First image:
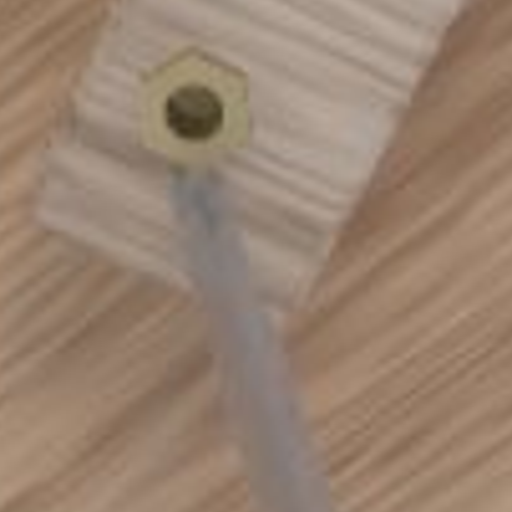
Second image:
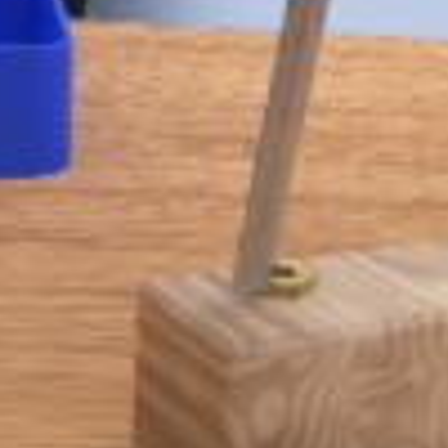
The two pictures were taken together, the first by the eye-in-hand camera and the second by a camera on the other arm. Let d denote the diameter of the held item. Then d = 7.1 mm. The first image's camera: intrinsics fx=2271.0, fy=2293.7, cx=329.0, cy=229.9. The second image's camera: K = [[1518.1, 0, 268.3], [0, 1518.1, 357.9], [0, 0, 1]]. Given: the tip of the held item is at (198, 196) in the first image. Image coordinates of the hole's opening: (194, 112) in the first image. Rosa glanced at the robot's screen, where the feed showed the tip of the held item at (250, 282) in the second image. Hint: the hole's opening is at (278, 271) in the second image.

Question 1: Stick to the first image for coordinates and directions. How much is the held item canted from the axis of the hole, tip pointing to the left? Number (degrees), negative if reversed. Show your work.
Tip at (198, 196)
50 mm back along its center line: (250, 363)
If it were straight, that would be at (172, 350)
The difference has a component of 78.9 px to the right
At about 9.77 px/mm, that's 78.9 / 9.77 = 8.1 mm
Its back end leans asin(8.1 / 50) = 9° that way, so its tip points to the left
So: 9
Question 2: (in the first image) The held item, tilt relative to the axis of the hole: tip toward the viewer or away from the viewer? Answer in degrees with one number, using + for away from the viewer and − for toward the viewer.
0
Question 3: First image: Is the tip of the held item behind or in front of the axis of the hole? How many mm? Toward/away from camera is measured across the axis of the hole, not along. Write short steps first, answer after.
The first image: tip at (198, 196), hole at (194, 112)
The second image: tip at (250, 282), hole at (278, 271)
Let g be the gap along the axis, d the offset away from the first image's camera, and s the offset to the right in the first image
s ≈ 2.3 mm
In the first image it looks 9.9 mm out along the axis: 0.28 g + 0.96 d - 0.01 s = 9.9
In the second image it looks -2.4 mm out along the axis: 0.94 g - 0.25 d - 0.22 s = -2.4
Solving: g = 0.7 mm, d = 10.1 mm
So: behind, 10.1 mm
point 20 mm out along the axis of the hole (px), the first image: (184, 161)
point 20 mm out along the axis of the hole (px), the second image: (286, 170)
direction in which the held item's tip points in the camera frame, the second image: [-0.19, 0.86, 0.48]
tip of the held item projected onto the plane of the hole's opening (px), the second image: (250, 286)
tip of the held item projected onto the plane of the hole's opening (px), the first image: (198, 194)
